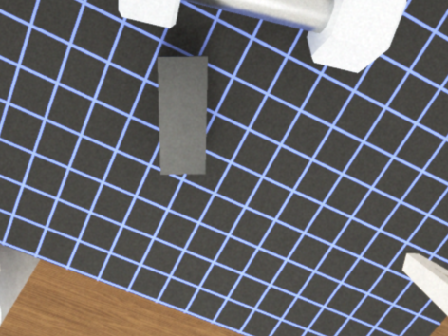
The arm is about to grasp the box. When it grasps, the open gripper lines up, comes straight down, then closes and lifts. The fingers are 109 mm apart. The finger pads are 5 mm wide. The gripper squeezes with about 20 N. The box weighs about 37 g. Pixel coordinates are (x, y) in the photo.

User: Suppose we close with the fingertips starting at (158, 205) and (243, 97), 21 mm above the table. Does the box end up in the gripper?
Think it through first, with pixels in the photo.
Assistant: Way in: clear.
The fingers overlap it by 38 mm from their tips.
They meet a corner or a slope.
That's too steep for friction to hold.
Answer: No.
